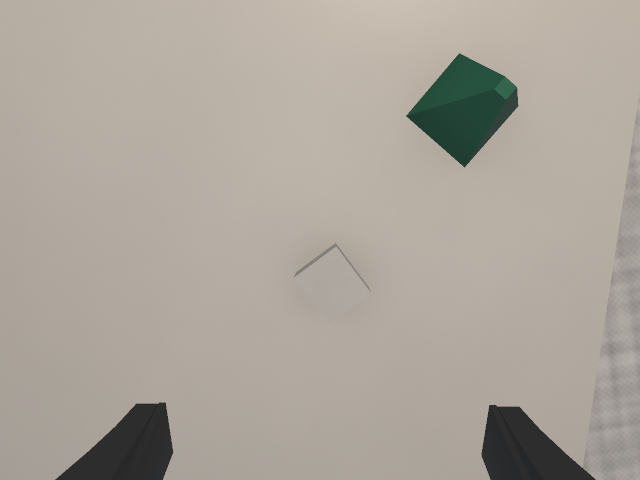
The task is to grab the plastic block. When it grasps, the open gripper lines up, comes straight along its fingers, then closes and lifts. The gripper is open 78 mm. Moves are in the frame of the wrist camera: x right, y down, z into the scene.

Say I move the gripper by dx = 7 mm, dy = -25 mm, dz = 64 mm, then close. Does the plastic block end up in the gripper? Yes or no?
No

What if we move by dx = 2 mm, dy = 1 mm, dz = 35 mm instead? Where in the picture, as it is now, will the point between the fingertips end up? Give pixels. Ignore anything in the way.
(330, 387)

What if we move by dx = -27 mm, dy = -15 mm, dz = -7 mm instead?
(209, 376)

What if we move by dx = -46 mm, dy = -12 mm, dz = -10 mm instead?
(125, 392)

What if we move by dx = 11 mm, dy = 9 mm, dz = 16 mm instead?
(364, 436)

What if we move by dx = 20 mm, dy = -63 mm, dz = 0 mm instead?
(406, 175)
